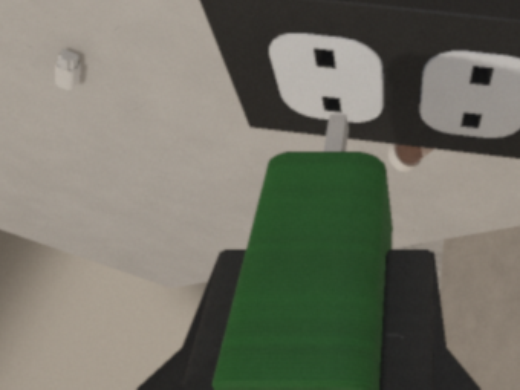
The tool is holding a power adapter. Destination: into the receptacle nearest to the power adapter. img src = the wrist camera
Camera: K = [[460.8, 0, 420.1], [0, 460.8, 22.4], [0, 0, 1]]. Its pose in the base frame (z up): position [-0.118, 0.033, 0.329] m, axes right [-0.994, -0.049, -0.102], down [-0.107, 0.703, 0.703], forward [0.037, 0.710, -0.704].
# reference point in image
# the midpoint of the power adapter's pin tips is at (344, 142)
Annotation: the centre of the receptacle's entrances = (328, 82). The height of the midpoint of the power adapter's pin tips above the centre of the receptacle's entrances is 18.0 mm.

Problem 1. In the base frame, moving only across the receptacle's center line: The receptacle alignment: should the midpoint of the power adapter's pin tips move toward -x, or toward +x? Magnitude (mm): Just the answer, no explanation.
+x, 9 mm
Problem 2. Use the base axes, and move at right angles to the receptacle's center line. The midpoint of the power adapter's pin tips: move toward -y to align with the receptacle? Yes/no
yes
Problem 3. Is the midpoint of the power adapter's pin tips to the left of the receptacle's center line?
no
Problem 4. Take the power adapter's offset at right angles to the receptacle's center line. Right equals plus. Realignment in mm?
-9 mm
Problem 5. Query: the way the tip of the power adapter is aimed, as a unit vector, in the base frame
[0.10, 0.00, -0.99]
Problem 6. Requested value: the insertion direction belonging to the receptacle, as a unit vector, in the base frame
[0.00, 0.00, -1.00]
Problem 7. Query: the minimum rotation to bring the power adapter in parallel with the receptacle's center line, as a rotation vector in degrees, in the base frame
[0, 6, 0]
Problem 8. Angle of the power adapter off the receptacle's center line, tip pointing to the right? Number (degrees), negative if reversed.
-6
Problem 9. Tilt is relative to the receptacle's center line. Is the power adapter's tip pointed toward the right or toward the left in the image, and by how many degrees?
Toward the left, 6°
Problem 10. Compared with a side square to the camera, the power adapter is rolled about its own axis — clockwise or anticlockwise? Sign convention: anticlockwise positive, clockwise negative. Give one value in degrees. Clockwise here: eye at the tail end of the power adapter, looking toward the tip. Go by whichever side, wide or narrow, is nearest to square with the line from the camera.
+10
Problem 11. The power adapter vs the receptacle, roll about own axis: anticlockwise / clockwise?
anticlockwise
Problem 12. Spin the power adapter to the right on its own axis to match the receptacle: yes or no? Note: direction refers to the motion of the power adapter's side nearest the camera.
yes
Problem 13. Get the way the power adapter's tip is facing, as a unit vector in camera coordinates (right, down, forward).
[0.00, -0.71, 0.70]
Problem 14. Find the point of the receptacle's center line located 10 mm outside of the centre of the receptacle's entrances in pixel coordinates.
(319, 111)
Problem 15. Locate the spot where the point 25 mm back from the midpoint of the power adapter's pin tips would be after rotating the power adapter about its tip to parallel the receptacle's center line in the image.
(321, 239)
